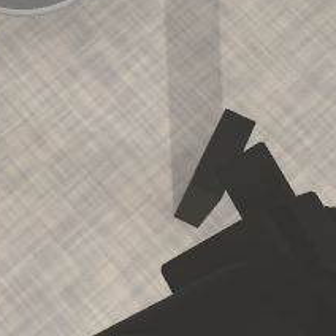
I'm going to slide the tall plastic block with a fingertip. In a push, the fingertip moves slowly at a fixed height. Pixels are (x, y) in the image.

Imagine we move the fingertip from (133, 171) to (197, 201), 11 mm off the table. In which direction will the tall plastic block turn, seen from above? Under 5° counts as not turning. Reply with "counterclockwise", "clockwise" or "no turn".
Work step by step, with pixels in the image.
In the image, it goes mostly right.
The center of mass is at (210, 174). Projected to the push's height, it's at (201, 188).
The push's line passes below the center of mass.
Pushing right, below the center of mass, turns it counterclockwise.
Answer: counterclockwise
